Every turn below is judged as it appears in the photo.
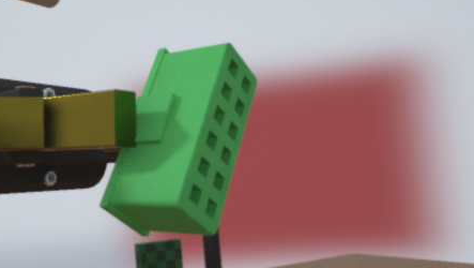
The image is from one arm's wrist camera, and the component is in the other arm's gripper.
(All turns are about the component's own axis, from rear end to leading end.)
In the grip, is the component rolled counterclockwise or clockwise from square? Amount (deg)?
clockwise, 30°
